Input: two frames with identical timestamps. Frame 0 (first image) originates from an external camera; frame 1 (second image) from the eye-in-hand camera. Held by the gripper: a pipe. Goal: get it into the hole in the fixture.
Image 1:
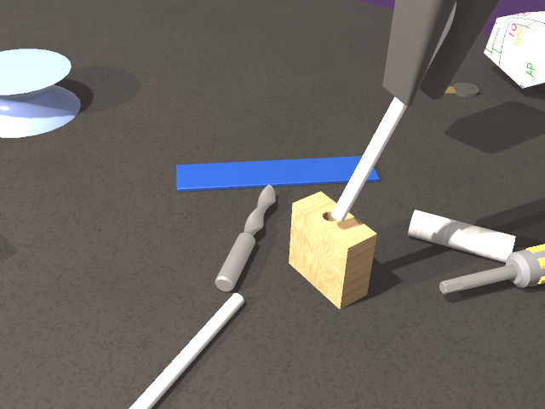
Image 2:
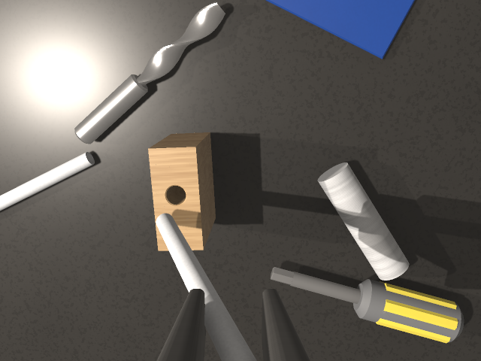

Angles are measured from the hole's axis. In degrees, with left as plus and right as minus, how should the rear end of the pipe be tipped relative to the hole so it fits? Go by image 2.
+24°

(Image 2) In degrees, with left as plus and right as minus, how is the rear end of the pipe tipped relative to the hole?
-24°

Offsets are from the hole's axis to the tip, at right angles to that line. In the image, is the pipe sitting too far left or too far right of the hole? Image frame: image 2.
Left

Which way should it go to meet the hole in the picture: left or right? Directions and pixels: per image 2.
Right

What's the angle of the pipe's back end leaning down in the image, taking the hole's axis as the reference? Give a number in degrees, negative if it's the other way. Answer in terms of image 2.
4

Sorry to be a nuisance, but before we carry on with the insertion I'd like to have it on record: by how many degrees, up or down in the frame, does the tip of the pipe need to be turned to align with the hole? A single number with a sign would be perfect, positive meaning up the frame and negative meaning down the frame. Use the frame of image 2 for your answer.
-4°

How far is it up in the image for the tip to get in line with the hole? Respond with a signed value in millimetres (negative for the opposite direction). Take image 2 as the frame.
9

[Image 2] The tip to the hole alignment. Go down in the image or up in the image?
up
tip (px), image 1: [337, 217]
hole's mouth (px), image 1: [330, 215]
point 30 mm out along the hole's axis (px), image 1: [336, 165]
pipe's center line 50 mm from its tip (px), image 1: [386, 127]
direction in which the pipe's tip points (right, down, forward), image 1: [-0.40, 0.83, 0.39]
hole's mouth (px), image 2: [175, 195]
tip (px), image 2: [164, 221]
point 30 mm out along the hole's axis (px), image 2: [157, 219]
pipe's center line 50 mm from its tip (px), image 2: [198, 284]
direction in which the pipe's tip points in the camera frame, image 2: [-0.33, -0.29, 0.90]
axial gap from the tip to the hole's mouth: 6 mm
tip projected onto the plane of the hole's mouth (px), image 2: [168, 216]
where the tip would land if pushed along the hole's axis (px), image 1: [336, 227]

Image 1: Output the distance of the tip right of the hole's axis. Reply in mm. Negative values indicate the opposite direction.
3

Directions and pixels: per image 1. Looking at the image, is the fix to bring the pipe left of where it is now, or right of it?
The fix is to bring it left.

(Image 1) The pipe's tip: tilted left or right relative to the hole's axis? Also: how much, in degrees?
left, 20°
